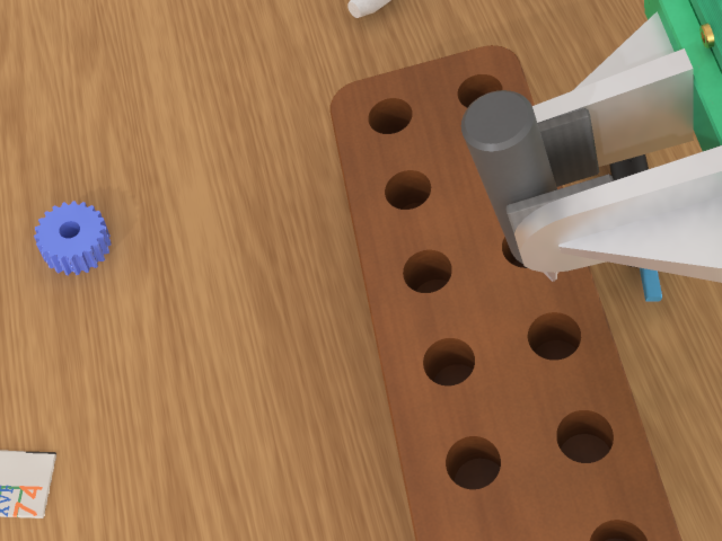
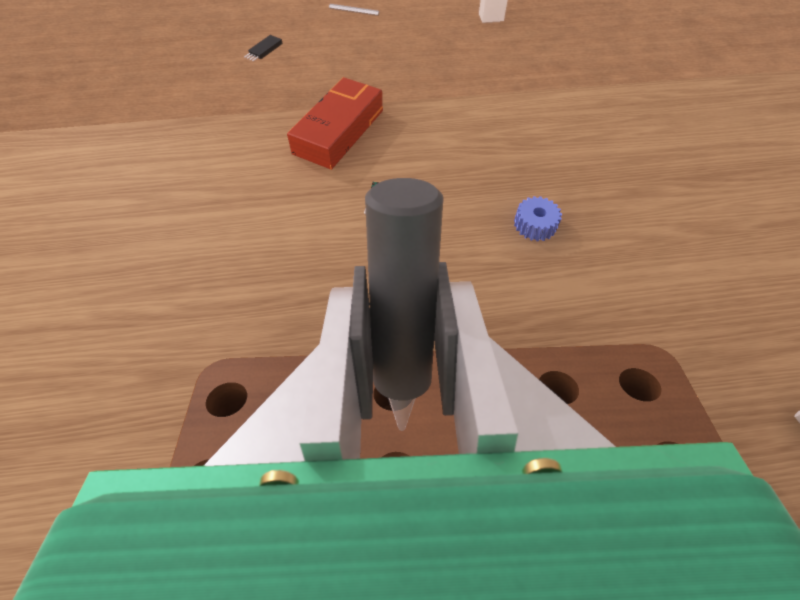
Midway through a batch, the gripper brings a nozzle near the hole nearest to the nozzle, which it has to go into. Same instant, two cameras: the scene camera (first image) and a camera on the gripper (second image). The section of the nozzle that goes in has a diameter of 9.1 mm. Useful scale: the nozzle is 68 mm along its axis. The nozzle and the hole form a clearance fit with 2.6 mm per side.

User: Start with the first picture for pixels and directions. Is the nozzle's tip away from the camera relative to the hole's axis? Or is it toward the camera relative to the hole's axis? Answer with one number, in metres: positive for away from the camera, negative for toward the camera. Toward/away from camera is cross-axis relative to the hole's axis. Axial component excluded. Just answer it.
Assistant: 0.002

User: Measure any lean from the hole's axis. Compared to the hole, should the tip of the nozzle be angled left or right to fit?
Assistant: Left.

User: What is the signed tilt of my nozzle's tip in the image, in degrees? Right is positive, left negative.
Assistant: 7°

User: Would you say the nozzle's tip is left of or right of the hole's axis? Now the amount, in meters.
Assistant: Right, 0.001 m

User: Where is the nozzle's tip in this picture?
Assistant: (553, 277)

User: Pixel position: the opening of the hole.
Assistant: (554, 335)

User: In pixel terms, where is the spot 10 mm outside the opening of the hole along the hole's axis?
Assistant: (552, 319)

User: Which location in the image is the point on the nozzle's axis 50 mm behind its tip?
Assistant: (514, 167)

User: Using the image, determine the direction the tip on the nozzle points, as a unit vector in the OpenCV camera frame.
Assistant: [0.32, 0.46, 0.83]

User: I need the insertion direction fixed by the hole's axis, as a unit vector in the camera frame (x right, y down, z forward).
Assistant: [0.20, 0.48, 0.86]

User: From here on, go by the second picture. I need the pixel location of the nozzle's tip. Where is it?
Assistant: (401, 428)

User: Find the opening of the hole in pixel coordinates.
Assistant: (396, 473)

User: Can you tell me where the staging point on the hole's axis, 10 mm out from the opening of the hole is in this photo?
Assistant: (395, 458)

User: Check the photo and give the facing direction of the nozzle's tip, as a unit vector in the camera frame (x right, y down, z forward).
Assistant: [0.00, 0.79, 0.62]

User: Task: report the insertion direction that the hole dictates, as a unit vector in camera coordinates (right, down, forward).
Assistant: [0.01, 0.70, 0.71]

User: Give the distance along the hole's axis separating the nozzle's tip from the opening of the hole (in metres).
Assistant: 0.029 m

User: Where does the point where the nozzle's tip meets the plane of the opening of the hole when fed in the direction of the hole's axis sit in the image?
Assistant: (402, 477)

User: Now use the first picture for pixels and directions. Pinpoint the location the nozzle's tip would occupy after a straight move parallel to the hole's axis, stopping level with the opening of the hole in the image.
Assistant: (557, 328)

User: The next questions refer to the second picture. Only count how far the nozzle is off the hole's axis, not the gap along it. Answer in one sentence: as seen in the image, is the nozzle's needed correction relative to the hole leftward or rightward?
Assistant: Its needed correction is leftward.

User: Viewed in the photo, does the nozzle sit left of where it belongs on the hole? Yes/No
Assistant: No
